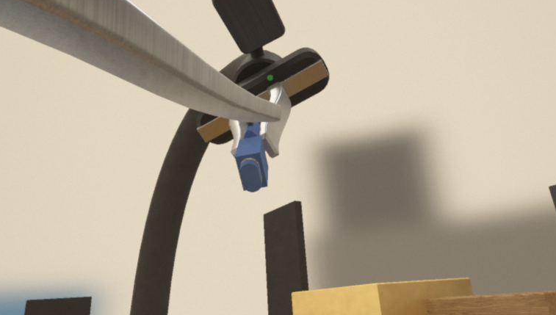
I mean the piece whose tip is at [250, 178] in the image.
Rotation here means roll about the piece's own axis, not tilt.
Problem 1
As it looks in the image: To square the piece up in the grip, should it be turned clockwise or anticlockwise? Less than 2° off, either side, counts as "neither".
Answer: anticlockwise

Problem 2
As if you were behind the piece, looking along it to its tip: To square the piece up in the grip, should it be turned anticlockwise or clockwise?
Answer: clockwise
